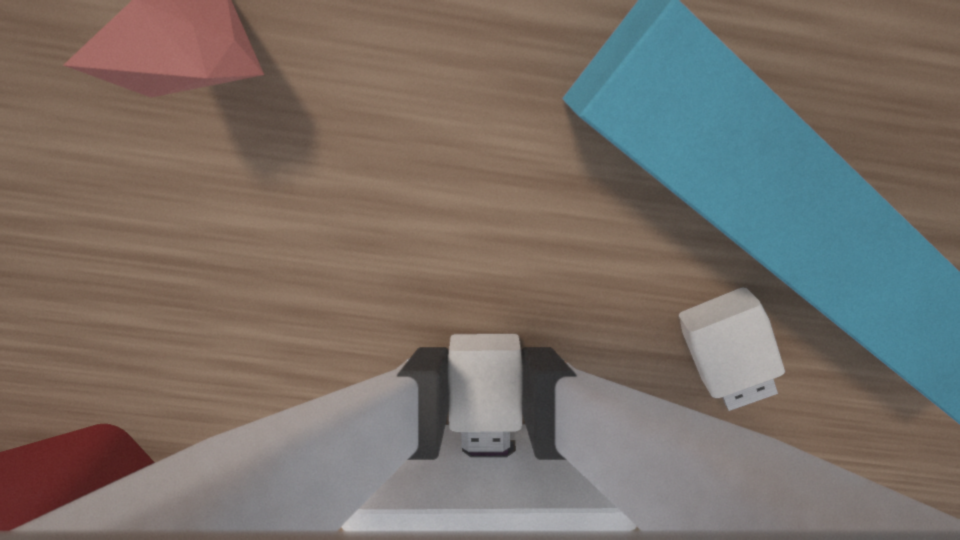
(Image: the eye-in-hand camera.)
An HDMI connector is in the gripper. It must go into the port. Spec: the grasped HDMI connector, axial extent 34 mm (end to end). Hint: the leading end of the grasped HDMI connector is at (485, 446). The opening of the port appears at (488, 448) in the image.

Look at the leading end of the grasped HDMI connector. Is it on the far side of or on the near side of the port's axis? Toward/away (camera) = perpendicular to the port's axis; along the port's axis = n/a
Near side
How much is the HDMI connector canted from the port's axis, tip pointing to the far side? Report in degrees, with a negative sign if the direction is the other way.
-8
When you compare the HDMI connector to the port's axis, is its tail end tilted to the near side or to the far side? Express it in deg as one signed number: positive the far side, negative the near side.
8
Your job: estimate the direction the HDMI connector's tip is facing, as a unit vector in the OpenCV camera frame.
[0.01, 0.94, 0.34]
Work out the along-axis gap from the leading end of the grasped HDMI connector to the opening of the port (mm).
1.9
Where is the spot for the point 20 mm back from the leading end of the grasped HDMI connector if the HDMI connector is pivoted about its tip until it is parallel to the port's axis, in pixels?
(485, 394)
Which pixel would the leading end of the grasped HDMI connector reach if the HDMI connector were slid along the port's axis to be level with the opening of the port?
(485, 451)
